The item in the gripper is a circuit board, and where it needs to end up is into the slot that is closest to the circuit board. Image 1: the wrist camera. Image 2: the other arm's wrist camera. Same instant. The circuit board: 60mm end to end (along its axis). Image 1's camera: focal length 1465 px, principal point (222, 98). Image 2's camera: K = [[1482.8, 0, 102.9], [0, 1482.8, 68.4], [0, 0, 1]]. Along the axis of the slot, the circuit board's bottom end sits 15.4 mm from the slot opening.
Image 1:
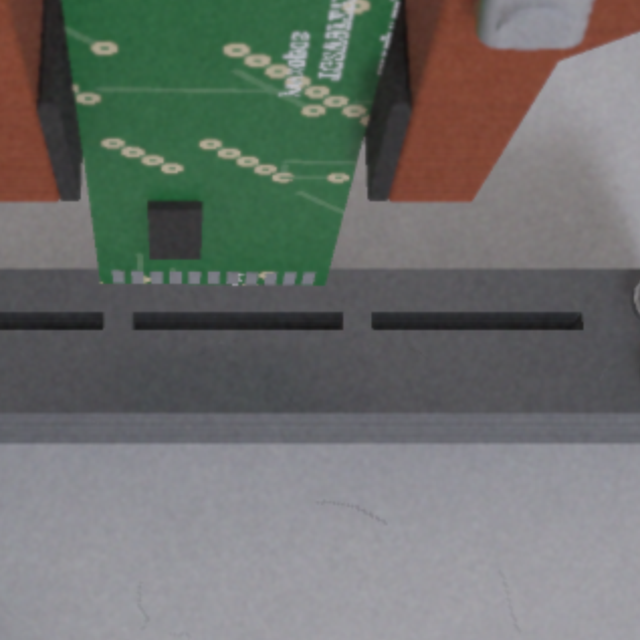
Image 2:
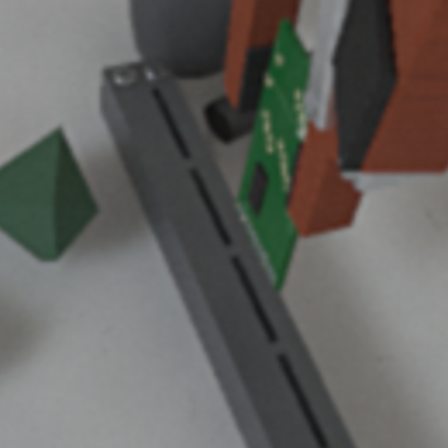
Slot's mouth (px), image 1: (237, 321)
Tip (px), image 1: (213, 278)
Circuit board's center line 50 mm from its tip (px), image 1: (226, 49)
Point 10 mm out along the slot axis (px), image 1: (238, 294)
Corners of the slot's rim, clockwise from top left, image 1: (132, 312), (342, 312), (343, 330), (131, 330)
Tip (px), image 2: (257, 247)
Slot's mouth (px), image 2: (253, 298)
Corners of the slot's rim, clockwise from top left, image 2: (229, 257), (238, 255), (279, 341), (270, 343)
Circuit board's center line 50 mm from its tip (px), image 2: (299, 96)
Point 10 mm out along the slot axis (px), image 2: (259, 272)
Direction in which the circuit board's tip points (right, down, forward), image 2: [-0.09, 0.68, 0.73]
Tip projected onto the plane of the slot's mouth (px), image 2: (249, 288)
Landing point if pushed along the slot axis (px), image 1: (213, 320)
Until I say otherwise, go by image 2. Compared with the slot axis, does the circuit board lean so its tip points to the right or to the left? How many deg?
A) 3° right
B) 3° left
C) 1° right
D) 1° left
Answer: B
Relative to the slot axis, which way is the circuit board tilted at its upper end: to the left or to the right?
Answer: Right
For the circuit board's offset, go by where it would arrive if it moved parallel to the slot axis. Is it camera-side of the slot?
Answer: No.
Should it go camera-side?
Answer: Yes.
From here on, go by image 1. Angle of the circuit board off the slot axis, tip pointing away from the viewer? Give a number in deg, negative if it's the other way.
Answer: -2
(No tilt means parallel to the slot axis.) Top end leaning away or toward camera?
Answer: away
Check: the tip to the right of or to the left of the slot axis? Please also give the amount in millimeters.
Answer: Left, 3 mm
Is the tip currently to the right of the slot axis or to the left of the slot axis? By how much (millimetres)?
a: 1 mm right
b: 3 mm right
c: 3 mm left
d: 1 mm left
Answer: c
